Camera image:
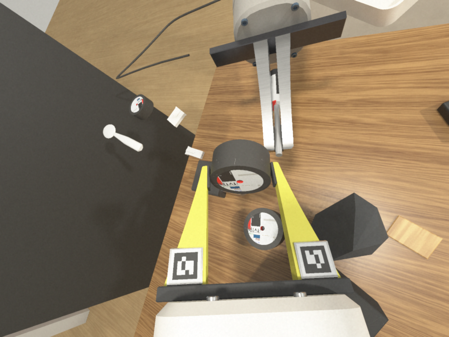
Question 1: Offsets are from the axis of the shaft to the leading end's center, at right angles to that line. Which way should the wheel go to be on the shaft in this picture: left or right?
right
